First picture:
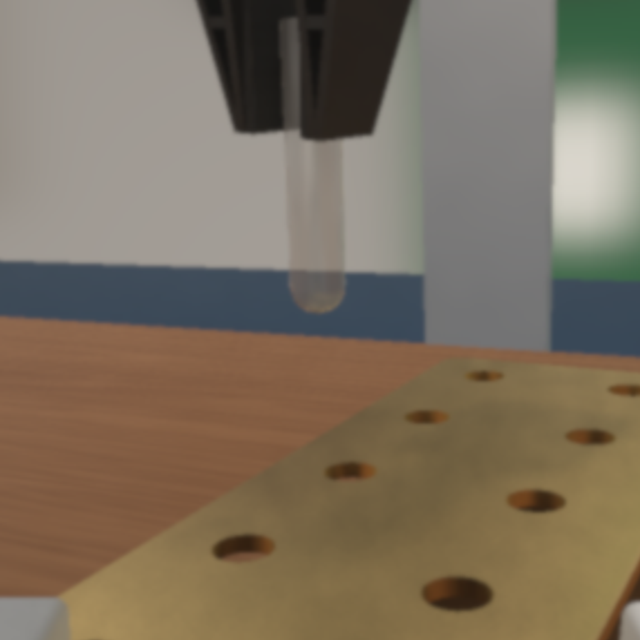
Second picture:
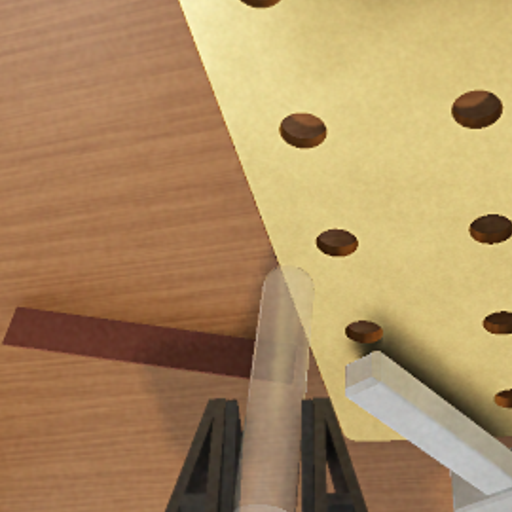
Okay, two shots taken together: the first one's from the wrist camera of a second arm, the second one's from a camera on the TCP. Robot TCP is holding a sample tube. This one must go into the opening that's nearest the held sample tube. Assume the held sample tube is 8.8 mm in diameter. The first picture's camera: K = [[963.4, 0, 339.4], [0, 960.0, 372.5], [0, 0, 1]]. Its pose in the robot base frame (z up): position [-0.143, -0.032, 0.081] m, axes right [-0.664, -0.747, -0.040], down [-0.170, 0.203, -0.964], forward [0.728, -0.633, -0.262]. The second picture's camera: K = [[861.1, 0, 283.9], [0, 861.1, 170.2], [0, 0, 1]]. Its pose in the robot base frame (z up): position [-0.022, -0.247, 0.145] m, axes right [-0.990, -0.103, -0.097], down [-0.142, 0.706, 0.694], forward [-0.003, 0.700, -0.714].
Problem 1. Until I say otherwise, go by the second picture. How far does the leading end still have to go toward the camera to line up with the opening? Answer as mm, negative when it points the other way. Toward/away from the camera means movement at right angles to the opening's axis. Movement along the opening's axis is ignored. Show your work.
The second picture: leading end at (290, 270), opening at (303, 131)
The first picture: leading end at (318, 311), opening at (350, 471)
Let g be the gap along the axis, d the offset away from the second picture's camera, and s the offset to the right in the second picture
s ≈ 0.8 mm
In the second picture it looks 24.5 mm out along the axis: 0.66 g + 0.75 d = 24.5
In the first picture it looks 25.9 mm out along the axis: 0.93 g - 0.25 d - 0.26 s = 25.9
Solving: g = 29.8 mm, d = 6.4 mm
So: 6.4
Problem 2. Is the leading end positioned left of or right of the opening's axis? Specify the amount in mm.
0.8 mm right
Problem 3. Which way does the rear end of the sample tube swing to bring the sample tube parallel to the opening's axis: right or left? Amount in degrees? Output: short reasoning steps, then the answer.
Leading end at (290, 270)
30 mm back along its center line: (273, 424)
If it were straight, that would be at (272, 426)
The difference has a component of 1.2 px right
At about 6.68 px/mm, that's 1.2 / 6.68 = 0.2 mm
Its rear end leans asin(0.2 / 30) = 0° that way
So: 0 deg
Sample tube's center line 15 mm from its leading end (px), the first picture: (315, 218)
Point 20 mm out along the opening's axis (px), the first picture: (346, 360)
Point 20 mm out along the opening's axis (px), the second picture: (293, 205)
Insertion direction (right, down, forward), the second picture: [0.10, -0.69, 0.71]
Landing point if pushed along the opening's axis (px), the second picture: (304, 155)
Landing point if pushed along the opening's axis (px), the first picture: (326, 483)
